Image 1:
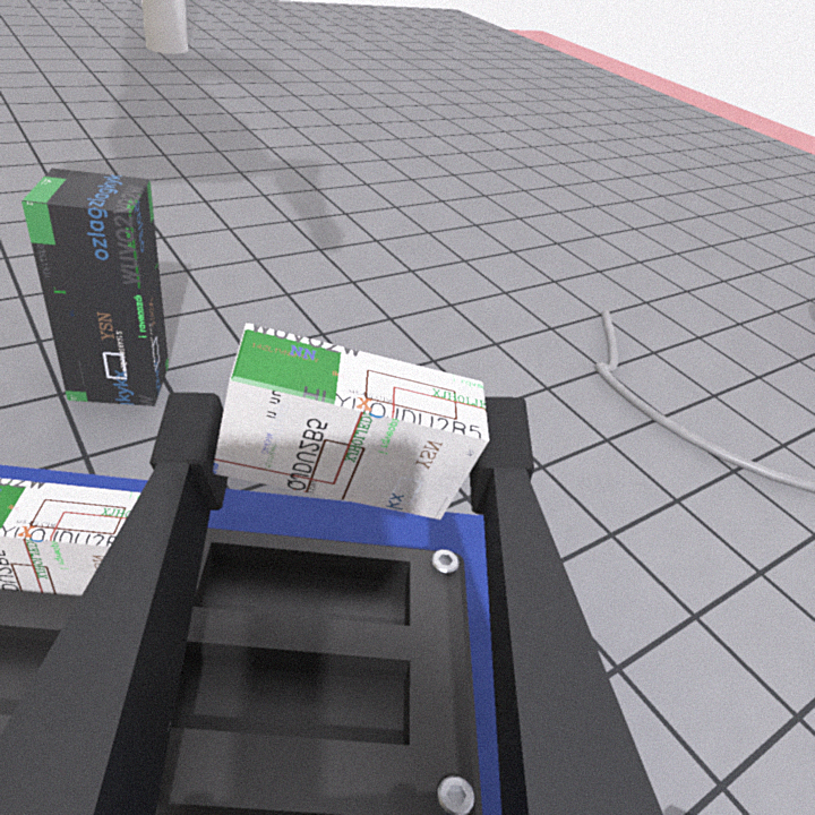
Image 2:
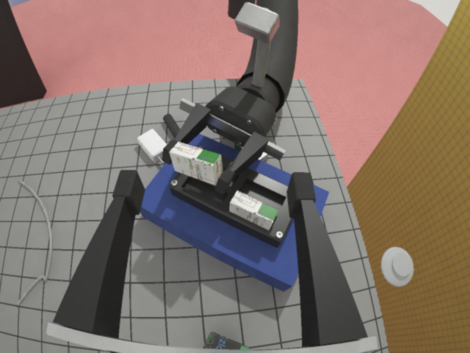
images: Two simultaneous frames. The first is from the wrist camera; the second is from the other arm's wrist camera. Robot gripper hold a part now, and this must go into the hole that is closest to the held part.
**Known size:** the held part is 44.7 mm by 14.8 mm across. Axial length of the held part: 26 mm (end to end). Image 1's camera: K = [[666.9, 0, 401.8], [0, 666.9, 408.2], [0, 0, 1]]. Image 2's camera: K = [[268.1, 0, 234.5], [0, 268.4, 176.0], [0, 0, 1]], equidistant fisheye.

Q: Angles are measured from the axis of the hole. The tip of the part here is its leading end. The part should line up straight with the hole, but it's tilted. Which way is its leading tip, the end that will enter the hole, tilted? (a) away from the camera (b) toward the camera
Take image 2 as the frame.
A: b

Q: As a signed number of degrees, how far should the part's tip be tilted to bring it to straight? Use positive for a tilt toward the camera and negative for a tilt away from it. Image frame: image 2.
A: -10°

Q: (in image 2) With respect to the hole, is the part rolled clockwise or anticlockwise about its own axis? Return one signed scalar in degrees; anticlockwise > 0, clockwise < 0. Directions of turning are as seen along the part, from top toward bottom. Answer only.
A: 1

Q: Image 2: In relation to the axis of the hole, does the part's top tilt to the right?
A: no

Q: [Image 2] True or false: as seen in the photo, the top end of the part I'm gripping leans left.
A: True

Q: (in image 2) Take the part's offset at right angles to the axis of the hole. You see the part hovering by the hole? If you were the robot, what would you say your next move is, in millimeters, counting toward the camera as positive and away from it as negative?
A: -1 mm

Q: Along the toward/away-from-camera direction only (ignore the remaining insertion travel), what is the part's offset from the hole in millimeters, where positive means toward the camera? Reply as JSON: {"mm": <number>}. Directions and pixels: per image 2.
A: {"mm": 1}
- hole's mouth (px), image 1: (307, 582)
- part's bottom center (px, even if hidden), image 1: (333, 469)
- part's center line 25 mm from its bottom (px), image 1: (366, 382)
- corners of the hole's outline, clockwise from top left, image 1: (211, 541), (410, 561), (410, 626), (192, 606)
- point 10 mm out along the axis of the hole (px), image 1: (309, 555)
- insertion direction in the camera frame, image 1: [-0.14, 0.76, 0.63]
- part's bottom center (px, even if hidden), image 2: (198, 172)
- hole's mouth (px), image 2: (204, 190)
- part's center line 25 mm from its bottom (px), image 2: (194, 153)
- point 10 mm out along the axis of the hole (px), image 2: (204, 185)
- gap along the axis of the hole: 34 mm
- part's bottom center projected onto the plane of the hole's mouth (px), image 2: (200, 190)
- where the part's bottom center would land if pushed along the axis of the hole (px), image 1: (321, 573)

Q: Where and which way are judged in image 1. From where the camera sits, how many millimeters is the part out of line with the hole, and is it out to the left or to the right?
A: 3 mm, to the right

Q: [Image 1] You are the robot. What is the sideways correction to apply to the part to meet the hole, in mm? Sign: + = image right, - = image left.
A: -3 mm
